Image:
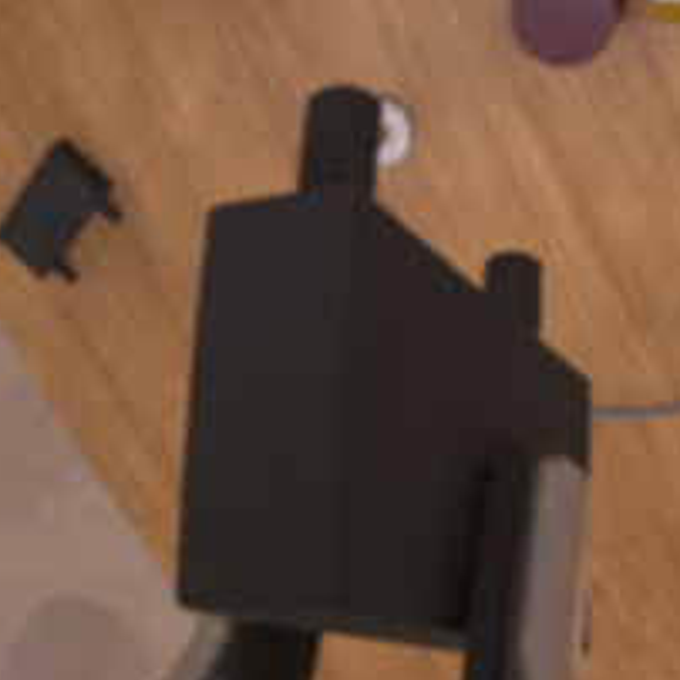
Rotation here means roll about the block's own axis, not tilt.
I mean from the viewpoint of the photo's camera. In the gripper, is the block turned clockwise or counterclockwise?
counterclockwise
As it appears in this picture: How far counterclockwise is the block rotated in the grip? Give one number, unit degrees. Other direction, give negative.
+12
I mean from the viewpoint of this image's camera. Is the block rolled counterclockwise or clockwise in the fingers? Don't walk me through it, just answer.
counterclockwise
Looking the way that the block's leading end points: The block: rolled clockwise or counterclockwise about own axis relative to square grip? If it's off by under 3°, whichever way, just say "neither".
counterclockwise
